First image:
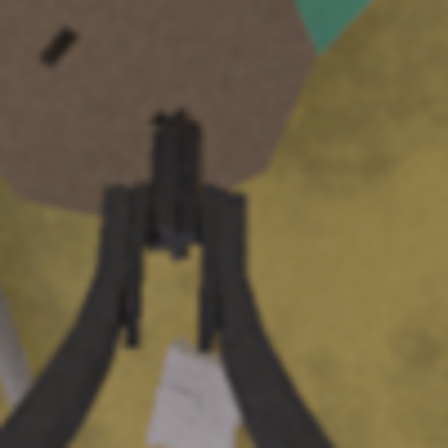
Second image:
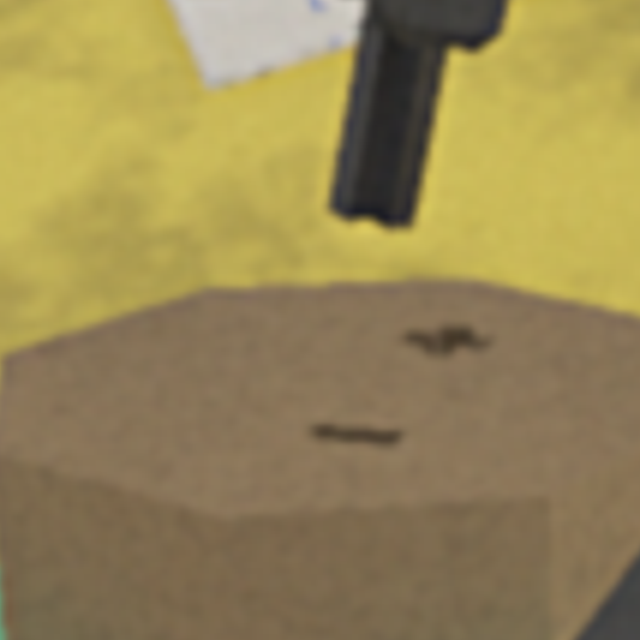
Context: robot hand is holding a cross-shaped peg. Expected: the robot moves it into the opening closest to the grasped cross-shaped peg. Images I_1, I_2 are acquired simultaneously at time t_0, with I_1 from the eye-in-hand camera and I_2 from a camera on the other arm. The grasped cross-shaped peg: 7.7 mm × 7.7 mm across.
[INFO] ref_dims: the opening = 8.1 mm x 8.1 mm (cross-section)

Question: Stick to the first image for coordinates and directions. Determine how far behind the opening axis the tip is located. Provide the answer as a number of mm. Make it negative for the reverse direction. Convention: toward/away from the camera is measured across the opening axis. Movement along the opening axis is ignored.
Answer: -7
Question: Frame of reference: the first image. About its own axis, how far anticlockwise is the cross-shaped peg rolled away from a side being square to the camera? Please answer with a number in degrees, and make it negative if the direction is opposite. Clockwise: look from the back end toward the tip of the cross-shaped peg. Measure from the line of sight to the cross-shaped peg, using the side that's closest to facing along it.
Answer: +19
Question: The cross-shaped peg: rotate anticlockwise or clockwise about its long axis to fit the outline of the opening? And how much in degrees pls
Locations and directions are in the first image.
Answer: anticlockwise, 31°
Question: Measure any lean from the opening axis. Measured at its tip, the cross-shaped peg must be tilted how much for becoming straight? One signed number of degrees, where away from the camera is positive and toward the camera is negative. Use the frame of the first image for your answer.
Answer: +8°
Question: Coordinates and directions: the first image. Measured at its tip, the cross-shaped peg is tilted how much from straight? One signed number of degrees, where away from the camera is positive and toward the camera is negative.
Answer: -8°
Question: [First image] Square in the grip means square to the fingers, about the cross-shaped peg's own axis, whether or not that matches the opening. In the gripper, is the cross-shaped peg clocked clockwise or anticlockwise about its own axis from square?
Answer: anticlockwise
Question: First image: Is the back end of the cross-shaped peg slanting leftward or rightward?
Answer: It slants leftward.
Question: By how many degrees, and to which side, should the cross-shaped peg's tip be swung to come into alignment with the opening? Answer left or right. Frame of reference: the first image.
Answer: 9 degrees, left
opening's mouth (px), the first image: [172, 128]
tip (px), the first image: [178, 130]
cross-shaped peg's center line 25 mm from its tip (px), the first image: [173, 241]
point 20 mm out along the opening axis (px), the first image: [184, 192]
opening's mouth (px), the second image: [446, 340]
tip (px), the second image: [371, 216]
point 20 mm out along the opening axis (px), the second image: [440, 115]
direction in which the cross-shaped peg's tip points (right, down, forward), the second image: [-0.25, 0.91, 0.33]
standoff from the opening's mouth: 12 mm
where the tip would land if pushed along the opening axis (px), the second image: [376, 352]
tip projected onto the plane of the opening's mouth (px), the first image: [170, 94]
